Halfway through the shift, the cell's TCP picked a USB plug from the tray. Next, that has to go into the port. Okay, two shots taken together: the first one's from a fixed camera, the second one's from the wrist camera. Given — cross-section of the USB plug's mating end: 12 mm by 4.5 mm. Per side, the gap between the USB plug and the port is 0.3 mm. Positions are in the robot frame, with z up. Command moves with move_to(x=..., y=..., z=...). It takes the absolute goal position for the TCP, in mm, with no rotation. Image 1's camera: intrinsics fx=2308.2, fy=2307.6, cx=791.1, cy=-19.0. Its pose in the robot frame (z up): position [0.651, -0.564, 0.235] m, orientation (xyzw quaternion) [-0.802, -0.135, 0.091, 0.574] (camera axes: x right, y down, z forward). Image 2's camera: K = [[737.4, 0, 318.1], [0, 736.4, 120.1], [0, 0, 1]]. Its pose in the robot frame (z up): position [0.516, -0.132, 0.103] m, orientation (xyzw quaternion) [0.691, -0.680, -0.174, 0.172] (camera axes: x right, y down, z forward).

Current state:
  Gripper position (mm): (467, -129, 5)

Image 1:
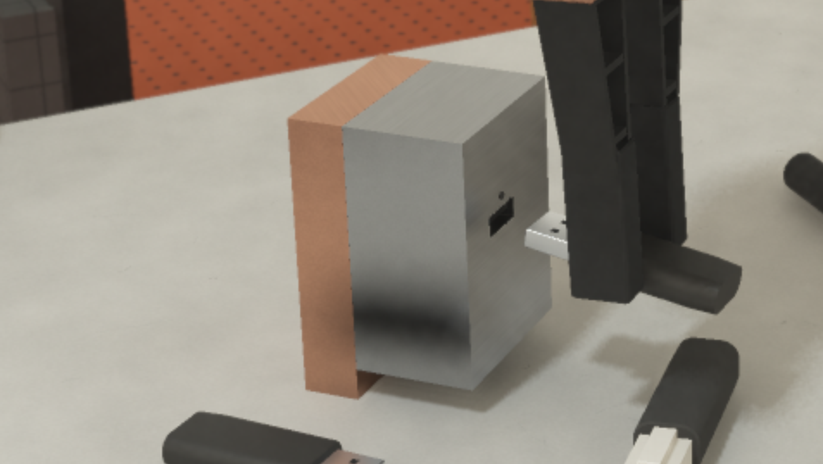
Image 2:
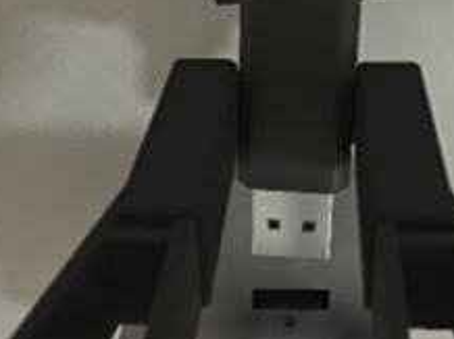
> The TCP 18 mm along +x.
move_to(x=485, y=-129, z=5)
